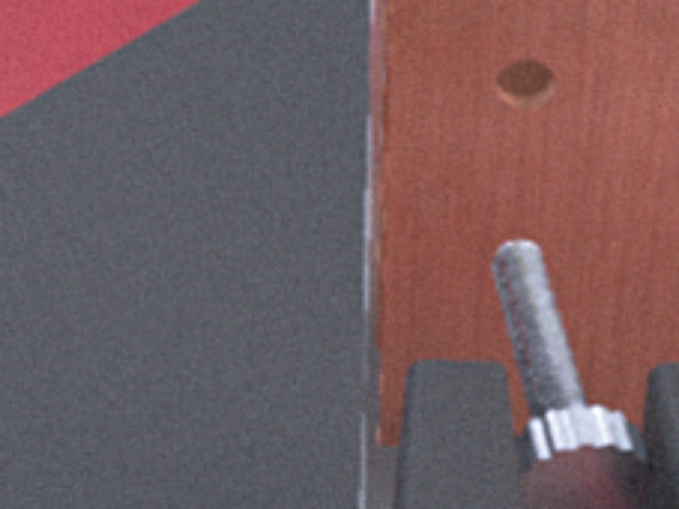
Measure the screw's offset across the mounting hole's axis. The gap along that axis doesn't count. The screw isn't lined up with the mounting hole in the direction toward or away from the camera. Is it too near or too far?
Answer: Too near

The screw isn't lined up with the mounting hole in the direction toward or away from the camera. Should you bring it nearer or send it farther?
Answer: Farther

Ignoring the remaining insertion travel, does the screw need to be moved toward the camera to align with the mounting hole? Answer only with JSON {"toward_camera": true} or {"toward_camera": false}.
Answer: {"toward_camera": false}

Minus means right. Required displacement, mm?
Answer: -3.5 mm

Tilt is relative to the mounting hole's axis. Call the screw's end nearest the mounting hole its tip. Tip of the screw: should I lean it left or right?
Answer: Right.
